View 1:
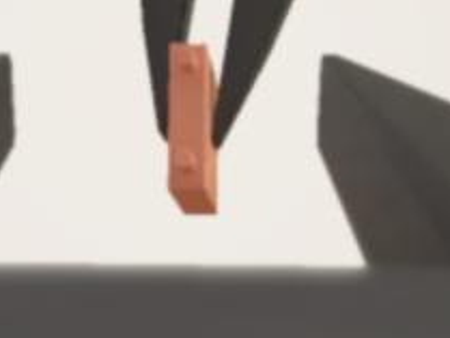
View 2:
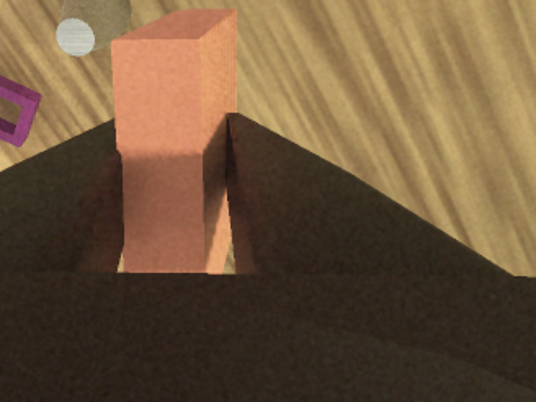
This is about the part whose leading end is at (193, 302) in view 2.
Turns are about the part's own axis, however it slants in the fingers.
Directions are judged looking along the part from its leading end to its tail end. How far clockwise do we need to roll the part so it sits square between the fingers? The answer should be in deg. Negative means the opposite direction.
9
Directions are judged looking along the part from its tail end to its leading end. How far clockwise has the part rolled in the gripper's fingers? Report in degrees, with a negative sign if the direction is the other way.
9
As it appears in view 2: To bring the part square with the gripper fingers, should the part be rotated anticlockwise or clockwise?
Anticlockwise
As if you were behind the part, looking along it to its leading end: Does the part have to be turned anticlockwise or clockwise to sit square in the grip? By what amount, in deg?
9° anticlockwise
